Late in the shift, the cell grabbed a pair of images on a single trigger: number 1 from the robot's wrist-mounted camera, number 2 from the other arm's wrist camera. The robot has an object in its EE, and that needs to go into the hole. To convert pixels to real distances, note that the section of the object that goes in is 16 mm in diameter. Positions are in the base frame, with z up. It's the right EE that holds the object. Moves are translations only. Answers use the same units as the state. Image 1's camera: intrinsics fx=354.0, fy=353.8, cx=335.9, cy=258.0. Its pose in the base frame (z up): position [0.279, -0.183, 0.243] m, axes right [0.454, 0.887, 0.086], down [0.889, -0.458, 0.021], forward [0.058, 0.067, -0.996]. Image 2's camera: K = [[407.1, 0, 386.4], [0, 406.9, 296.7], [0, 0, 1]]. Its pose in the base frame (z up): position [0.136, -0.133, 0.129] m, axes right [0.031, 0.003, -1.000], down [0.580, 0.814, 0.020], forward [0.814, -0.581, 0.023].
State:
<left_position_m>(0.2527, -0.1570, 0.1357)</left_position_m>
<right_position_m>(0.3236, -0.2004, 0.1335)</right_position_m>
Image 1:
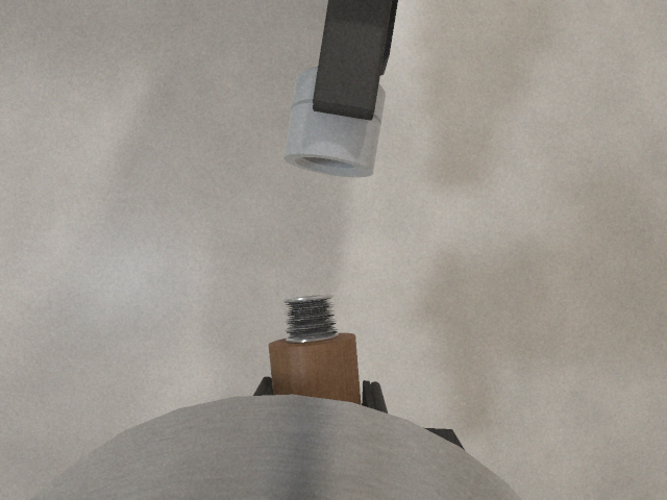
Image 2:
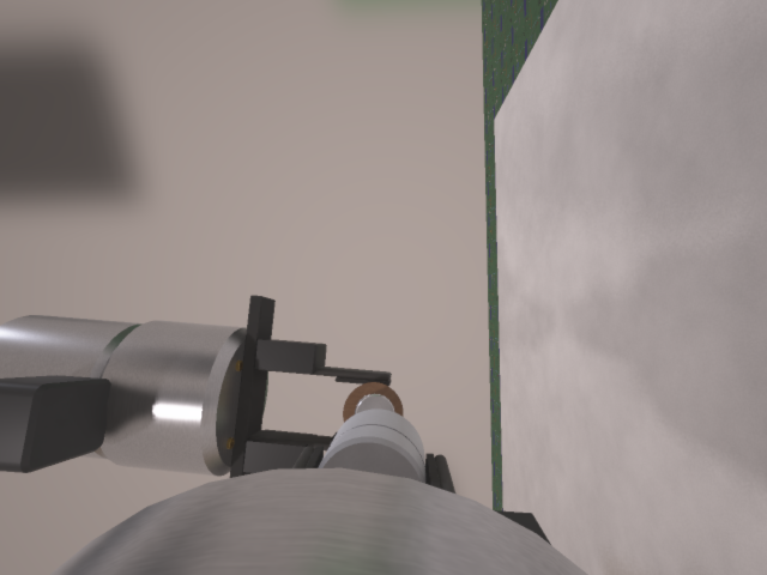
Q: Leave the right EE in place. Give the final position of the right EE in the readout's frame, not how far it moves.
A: (0.3236, -0.2004, 0.1335)

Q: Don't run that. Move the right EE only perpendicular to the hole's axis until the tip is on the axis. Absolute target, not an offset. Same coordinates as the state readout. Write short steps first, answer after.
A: Now at (0.3236, -0.2004, 0.1335)
Move by (0.0000, 0.0003, -0.0044)
x: 0.3236 + 0.0000 = 0.3236
y: -0.2004 + 0.0003 = -0.2001
z: 0.1335 - 0.0044 = 0.1291
Answer: (0.3236, -0.2001, 0.1291)
